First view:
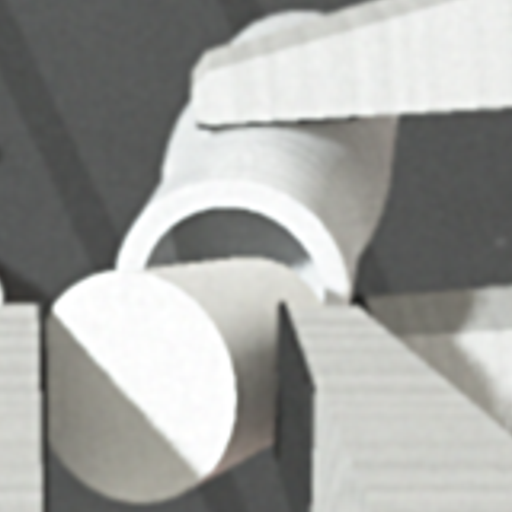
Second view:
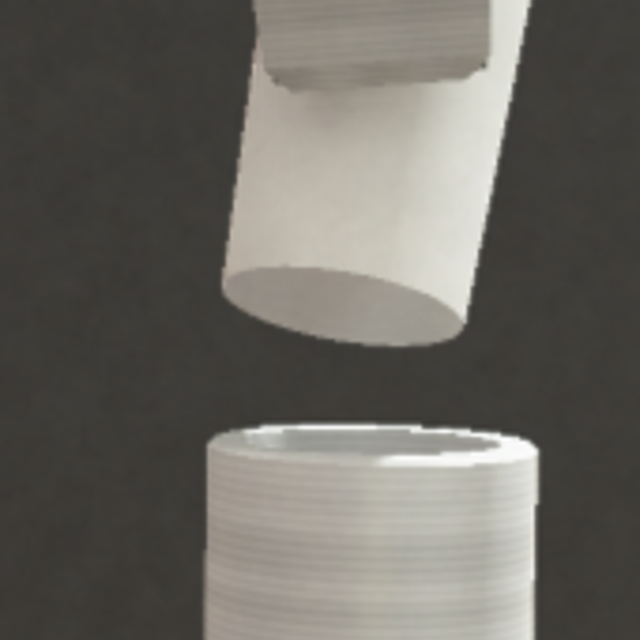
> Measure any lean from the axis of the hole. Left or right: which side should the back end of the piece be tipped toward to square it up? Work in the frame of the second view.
Left
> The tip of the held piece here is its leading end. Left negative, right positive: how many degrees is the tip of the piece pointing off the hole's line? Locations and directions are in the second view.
-8°
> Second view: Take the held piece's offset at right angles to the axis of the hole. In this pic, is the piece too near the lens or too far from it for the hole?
Too near
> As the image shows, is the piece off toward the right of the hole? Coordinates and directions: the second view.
No
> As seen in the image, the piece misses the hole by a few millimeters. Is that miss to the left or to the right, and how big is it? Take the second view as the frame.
To the left, 2.1 mm
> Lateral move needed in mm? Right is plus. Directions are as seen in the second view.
2.1 mm
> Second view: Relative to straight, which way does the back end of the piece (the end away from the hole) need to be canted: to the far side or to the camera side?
Camera side
